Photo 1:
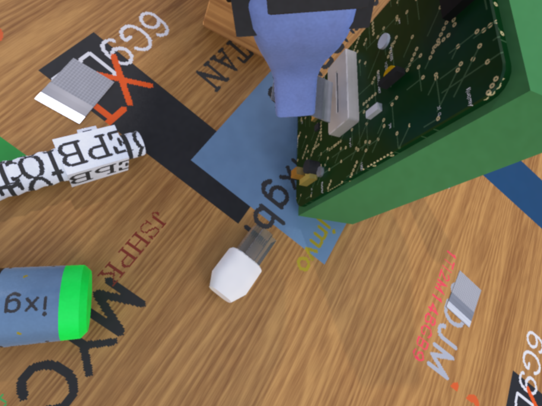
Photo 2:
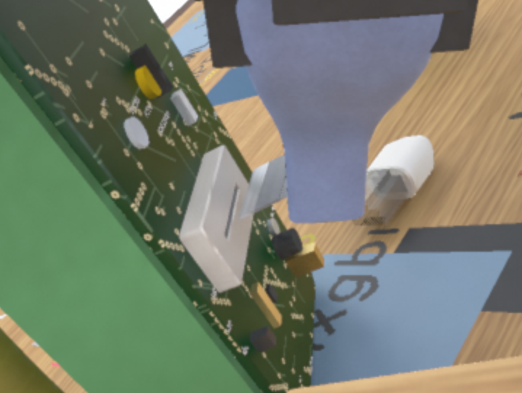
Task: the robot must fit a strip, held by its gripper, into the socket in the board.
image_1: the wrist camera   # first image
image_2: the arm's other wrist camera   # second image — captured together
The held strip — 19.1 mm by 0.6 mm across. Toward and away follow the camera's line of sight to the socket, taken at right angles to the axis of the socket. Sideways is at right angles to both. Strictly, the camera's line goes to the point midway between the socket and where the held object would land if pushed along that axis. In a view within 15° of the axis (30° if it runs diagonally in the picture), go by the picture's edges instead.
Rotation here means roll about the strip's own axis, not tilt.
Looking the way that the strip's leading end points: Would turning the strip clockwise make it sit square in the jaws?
No

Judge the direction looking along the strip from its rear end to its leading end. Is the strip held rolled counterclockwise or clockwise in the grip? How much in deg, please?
Clockwise, 15°

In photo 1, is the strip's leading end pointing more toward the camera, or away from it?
Away
